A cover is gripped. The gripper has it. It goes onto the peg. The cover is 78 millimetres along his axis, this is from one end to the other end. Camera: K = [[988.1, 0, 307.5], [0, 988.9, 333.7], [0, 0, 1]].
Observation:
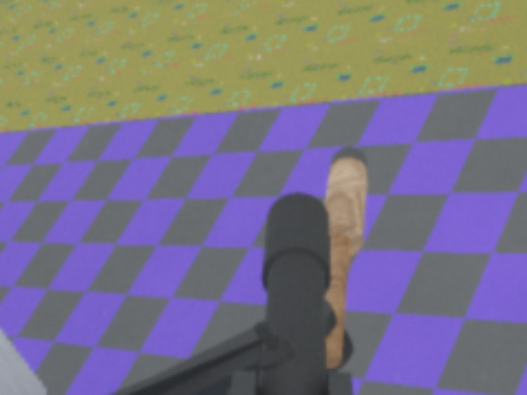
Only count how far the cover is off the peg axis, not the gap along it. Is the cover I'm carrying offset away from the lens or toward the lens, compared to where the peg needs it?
It's offset toward the lens.

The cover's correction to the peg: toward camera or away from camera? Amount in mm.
Away from camera, 36 mm.

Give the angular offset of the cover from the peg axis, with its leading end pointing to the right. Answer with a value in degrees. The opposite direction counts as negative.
-4

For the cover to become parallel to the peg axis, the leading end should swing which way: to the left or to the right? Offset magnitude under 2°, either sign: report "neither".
Right

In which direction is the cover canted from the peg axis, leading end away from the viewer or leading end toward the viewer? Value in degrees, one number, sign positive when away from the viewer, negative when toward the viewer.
1
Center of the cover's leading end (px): (298, 220)
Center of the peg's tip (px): (329, 361)
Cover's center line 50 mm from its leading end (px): (294, 352)
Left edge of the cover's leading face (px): (266, 217)
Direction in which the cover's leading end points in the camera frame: [0.01, -0.54, 0.84]
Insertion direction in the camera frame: [0.08, -0.55, 0.83]
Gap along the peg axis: 2 mm
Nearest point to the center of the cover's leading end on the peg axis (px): (328, 366)
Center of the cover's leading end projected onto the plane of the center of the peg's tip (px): (299, 216)
